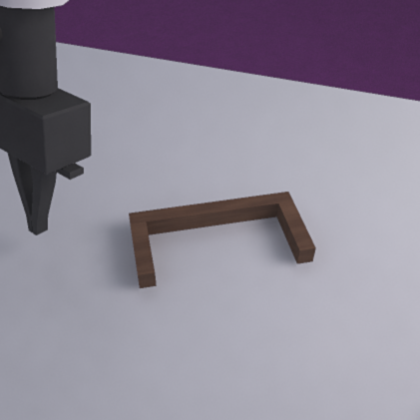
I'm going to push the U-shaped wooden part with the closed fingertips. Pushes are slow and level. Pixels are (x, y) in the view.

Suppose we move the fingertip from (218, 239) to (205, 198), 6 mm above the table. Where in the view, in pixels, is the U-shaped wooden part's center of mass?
(215, 226)

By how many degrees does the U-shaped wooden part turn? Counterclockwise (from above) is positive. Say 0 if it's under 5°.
0
